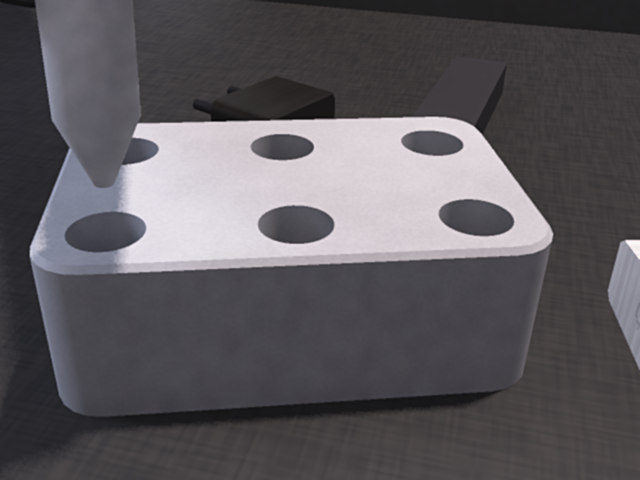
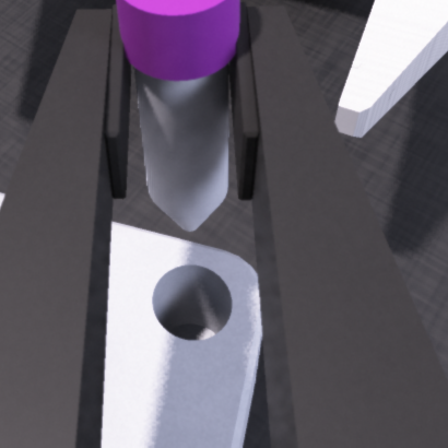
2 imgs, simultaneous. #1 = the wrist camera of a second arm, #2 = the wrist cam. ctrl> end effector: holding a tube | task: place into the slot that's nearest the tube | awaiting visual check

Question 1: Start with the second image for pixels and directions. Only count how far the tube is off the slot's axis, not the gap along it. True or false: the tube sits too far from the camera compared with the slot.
True
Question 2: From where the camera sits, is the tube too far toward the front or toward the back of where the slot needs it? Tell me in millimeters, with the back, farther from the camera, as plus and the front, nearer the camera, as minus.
+9 mm
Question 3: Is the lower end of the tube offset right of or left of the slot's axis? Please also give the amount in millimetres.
0 mm
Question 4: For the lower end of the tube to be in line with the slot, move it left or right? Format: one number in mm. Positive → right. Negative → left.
0
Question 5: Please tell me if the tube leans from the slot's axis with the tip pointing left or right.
right
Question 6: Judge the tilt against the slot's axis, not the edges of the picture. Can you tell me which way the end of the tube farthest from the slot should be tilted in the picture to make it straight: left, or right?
Right
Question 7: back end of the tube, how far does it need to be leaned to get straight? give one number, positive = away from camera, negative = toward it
-2°
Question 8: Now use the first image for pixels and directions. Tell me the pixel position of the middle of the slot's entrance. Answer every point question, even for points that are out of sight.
(106, 231)
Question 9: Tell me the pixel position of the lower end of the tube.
(104, 183)
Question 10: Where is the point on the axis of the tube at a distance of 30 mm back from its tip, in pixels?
(86, 18)
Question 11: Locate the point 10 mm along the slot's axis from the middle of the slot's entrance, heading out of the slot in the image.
(99, 187)
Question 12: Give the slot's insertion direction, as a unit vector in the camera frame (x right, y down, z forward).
[-0.02, 0.85, 0.52]
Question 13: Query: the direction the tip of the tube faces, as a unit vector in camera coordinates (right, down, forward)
[-0.06, 0.84, 0.54]
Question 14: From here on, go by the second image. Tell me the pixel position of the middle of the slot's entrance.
(191, 301)
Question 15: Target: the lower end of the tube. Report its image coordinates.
(189, 223)
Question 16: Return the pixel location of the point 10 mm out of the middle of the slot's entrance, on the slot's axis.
(191, 277)
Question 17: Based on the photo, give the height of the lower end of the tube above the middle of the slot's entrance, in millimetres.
15 mm
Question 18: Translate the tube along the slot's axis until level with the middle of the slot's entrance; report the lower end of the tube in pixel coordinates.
(189, 261)
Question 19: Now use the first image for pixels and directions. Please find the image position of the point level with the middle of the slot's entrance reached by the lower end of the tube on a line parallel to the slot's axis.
(114, 252)
